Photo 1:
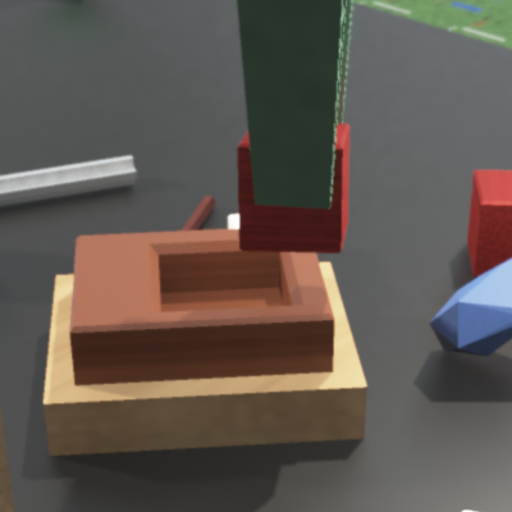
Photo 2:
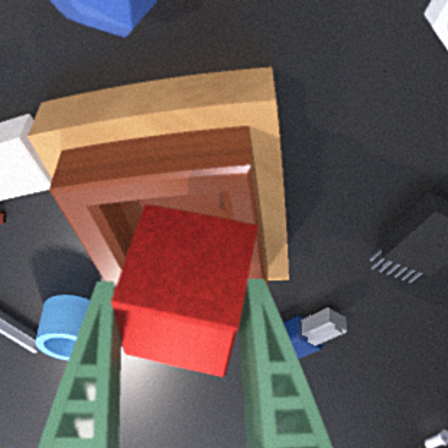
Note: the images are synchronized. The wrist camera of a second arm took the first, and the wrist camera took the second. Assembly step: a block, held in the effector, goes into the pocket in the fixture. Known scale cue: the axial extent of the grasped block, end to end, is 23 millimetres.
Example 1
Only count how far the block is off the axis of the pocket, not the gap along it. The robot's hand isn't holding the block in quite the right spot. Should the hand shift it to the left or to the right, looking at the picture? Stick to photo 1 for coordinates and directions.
It should shift it to the left.

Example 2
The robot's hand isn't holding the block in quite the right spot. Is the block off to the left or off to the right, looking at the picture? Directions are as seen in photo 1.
It's off to the right.

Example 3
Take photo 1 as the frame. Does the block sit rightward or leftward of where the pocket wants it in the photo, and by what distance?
Rightward, 16 mm

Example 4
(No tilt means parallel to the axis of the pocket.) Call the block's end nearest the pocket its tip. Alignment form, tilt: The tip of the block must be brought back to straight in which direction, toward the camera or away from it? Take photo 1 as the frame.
The tip must be brought back 9° away from the camera.

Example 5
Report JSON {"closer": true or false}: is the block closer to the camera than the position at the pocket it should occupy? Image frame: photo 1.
{"closer": true}

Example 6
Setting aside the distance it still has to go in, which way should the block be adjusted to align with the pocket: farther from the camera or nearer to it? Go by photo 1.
Farther

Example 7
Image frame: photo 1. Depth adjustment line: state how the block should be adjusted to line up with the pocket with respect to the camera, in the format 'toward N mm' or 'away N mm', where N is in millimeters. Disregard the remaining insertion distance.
away 9 mm
